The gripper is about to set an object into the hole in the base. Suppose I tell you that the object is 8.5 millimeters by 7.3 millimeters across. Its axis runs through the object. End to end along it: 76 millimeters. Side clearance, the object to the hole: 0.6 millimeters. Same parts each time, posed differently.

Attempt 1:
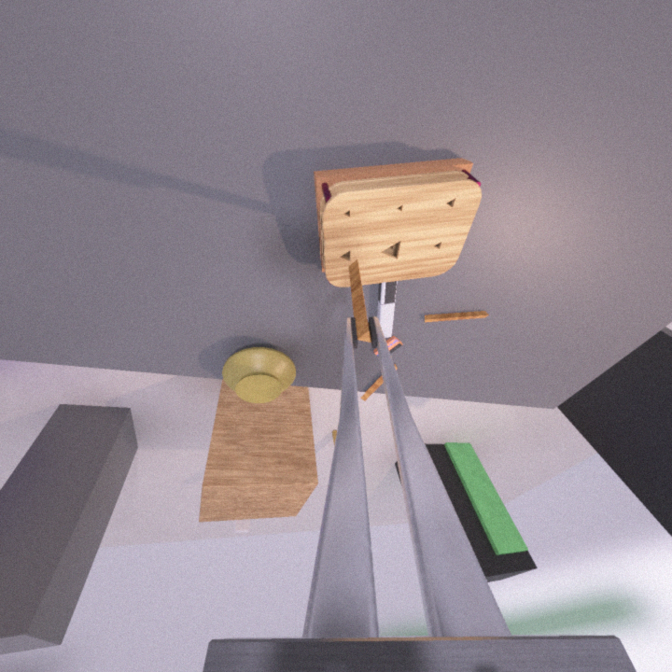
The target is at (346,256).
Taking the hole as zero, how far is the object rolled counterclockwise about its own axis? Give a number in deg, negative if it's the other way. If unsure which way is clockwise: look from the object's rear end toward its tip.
11
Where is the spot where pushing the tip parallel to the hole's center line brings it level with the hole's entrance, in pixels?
(349,247)
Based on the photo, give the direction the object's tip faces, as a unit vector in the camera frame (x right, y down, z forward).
[-0.01, -0.68, 0.73]

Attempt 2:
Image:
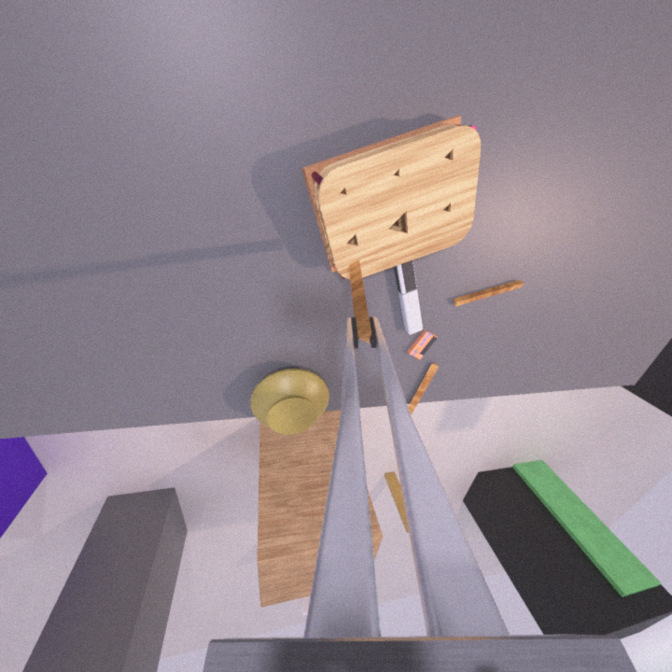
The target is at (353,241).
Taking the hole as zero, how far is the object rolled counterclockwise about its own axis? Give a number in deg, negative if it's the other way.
-13
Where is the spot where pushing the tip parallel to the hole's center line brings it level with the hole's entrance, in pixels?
(349,255)
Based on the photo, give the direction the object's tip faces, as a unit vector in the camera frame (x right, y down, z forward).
[-0.01, -0.68, 0.73]

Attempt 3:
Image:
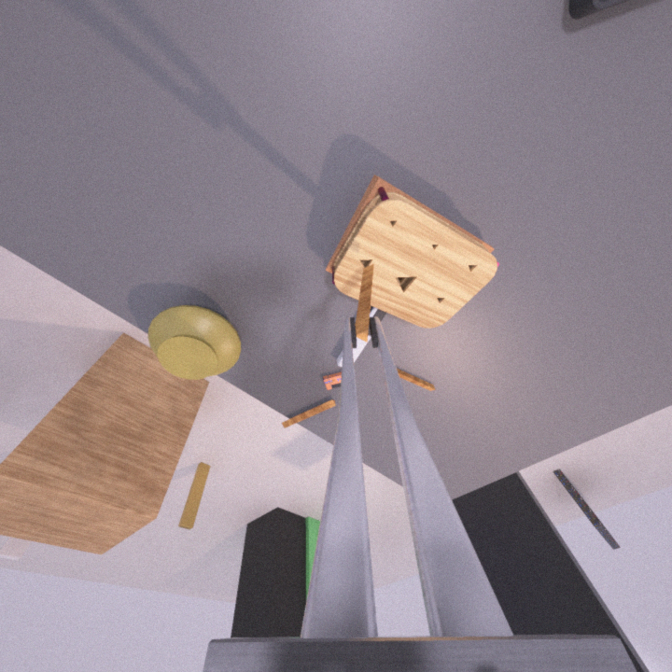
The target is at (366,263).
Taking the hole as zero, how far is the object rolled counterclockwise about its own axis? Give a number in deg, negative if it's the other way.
30
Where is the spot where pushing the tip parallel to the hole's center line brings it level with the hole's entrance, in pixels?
(368,259)
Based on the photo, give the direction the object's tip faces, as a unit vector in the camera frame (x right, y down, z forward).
[0.16, -0.64, 0.75]

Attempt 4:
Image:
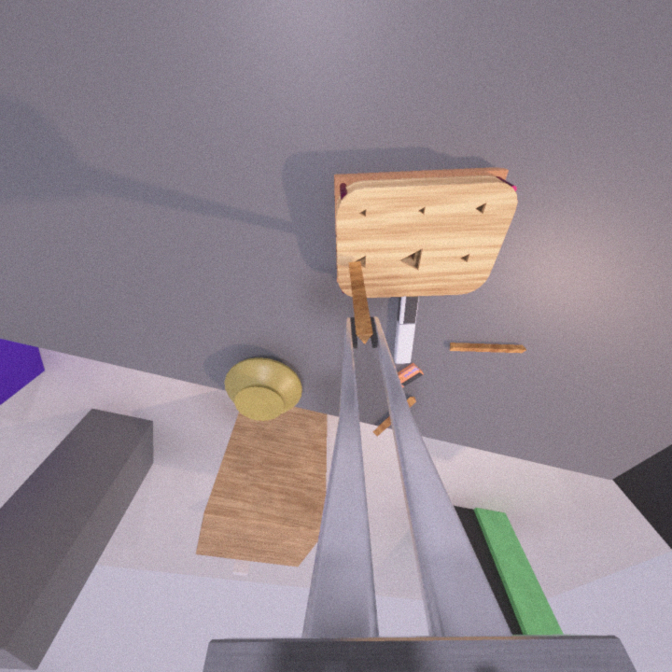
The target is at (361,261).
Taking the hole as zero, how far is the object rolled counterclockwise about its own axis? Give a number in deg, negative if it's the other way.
-27
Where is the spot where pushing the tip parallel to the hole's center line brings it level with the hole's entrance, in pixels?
(354,262)
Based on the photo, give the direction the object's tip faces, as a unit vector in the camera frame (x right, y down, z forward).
[-0.01, -0.68, 0.73]

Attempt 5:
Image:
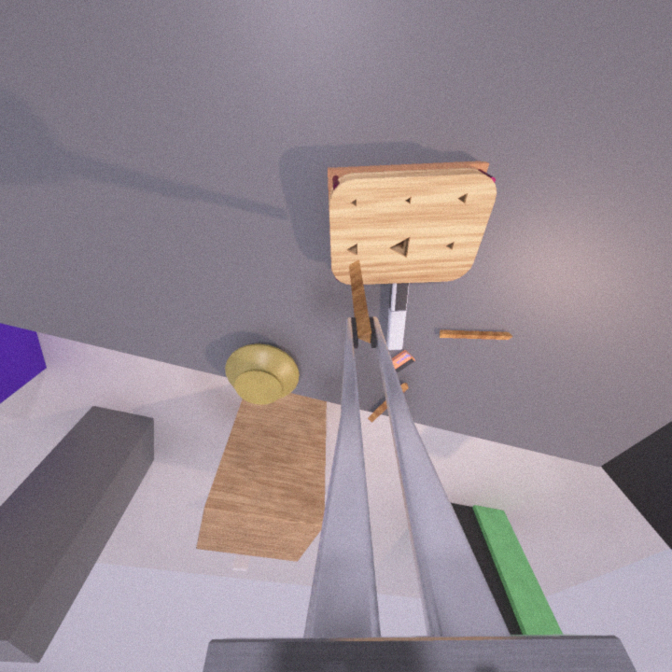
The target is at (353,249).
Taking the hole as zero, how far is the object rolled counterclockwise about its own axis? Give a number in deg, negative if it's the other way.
0
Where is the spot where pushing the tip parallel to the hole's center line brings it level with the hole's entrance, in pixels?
(353,249)
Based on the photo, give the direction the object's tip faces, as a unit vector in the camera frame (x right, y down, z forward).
[-0.01, -0.68, 0.73]

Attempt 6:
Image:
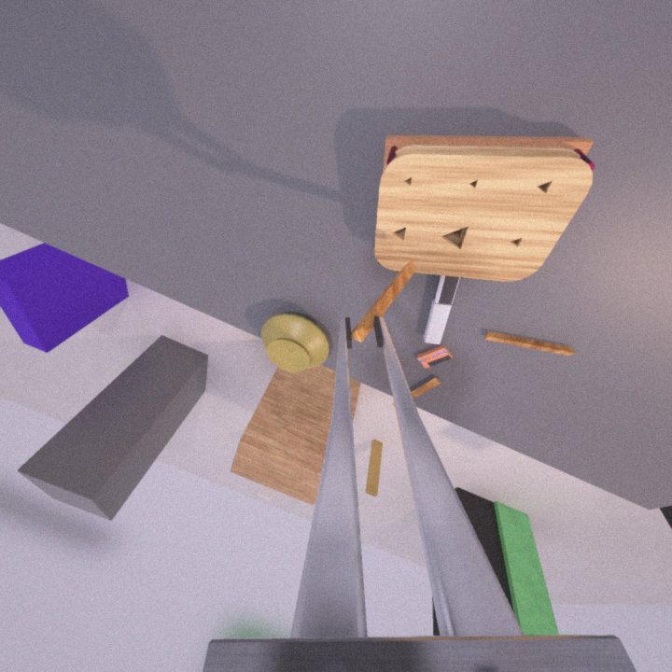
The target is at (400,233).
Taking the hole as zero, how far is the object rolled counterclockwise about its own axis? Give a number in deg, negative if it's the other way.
27
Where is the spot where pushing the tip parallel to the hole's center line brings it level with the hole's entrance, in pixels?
(412,246)
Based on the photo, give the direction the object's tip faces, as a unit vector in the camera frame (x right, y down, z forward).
[0.55, -0.63, 0.54]

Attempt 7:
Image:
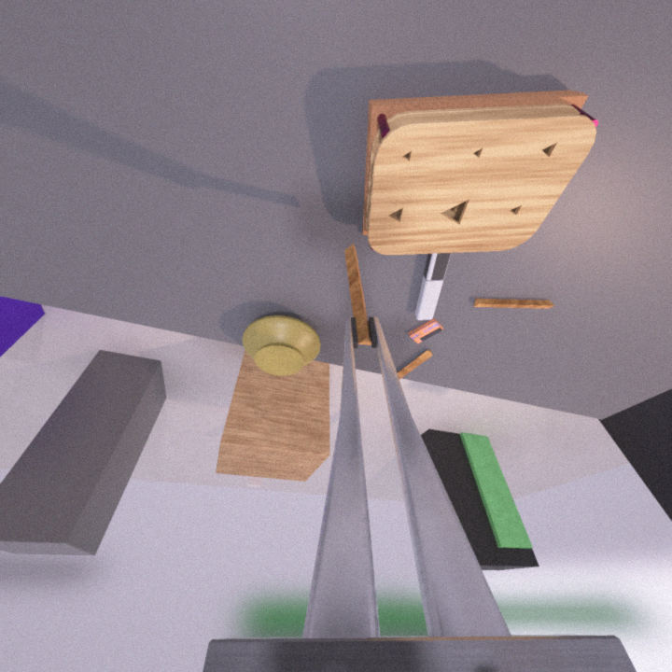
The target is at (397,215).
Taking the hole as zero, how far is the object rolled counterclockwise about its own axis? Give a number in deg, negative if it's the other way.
16
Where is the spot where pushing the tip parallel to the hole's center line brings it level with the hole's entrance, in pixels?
(350,240)
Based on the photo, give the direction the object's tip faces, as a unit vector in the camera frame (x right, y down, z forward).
[-0.06, -0.82, 0.56]
